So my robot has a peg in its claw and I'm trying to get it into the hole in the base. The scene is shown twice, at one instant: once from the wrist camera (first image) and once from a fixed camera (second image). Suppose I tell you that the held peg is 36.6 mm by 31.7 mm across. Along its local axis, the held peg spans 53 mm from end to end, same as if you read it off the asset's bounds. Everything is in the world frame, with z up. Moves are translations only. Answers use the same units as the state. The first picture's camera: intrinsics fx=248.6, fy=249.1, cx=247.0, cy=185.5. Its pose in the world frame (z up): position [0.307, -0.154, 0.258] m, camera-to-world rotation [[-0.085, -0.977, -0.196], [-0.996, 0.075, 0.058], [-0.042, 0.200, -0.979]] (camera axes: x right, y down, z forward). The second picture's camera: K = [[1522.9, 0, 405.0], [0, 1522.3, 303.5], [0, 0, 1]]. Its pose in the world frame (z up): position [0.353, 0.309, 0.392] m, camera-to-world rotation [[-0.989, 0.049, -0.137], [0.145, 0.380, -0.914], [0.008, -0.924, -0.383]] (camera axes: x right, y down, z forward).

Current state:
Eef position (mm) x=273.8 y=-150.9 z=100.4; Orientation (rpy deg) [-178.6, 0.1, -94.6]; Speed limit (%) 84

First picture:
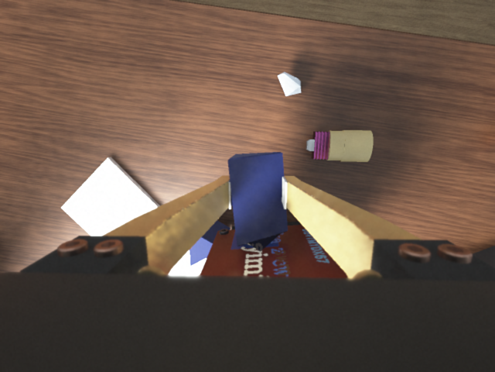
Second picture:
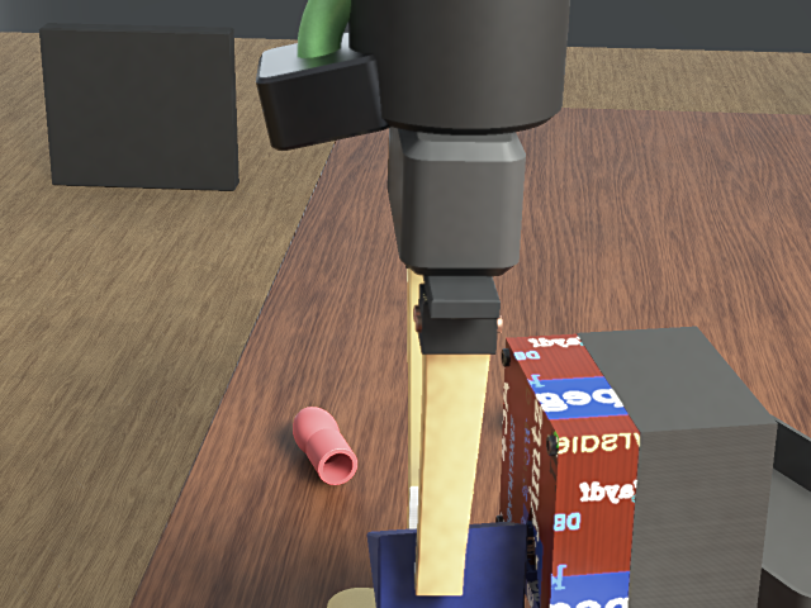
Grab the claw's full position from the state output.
x=273.8 y=-150.9 z=100.4
